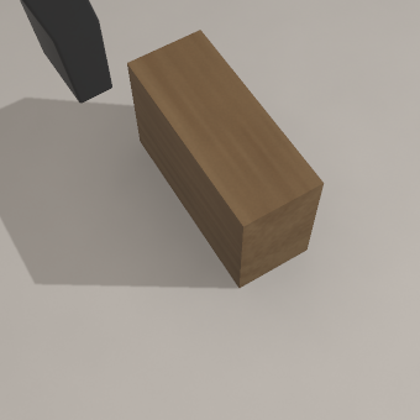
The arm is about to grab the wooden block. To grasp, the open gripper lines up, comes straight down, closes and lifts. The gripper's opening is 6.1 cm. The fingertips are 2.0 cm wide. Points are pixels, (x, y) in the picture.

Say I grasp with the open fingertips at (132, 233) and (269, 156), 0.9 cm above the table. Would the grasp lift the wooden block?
Yes.
